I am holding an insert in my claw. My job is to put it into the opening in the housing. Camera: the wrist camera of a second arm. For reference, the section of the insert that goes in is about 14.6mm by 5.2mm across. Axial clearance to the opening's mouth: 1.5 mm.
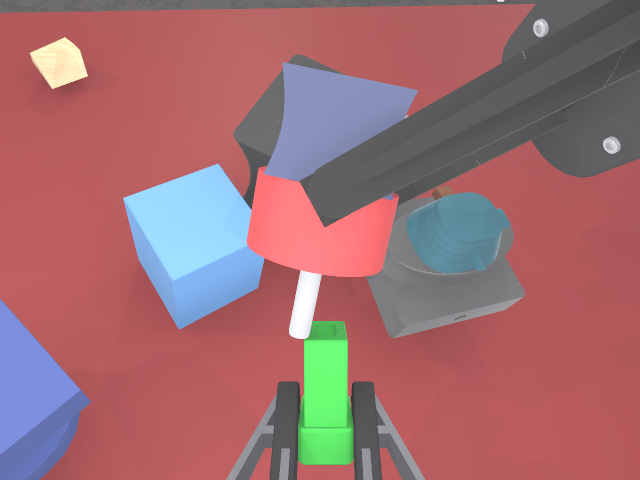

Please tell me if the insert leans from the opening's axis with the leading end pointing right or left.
left

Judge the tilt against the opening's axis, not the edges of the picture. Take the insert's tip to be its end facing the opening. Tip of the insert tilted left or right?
Left

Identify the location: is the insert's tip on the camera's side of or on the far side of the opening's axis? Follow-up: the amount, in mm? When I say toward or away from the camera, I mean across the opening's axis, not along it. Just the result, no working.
camera's side, 2.8 mm

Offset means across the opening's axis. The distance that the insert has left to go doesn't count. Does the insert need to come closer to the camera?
No.

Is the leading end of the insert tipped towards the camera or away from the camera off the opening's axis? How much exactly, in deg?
away, 9°

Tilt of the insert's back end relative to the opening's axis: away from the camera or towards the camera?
towards

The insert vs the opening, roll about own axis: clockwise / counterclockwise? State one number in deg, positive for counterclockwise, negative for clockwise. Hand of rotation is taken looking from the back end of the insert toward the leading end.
0

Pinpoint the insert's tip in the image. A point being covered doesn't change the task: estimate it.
(300, 327)

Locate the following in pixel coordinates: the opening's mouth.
(325, 329)

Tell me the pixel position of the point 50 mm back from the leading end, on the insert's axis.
(339, 130)

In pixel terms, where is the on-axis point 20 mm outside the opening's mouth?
(325, 254)

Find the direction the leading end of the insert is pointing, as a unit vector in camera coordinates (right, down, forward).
[-0.20, 0.96, 0.21]

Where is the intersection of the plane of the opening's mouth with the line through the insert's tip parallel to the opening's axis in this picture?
(300, 332)
